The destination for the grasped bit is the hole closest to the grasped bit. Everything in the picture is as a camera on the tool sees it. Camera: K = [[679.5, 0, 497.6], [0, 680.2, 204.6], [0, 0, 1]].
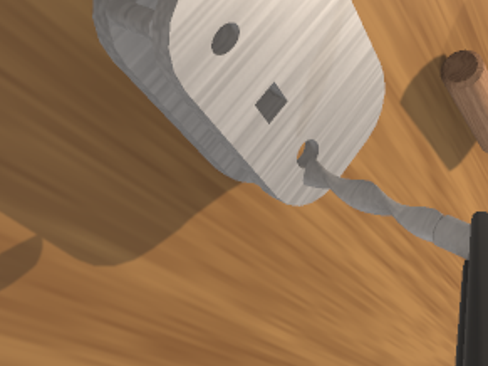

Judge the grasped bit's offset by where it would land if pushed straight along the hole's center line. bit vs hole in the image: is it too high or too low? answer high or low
low
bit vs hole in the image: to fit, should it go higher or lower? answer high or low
high
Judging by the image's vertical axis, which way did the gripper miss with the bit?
Down
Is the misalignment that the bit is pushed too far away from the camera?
No
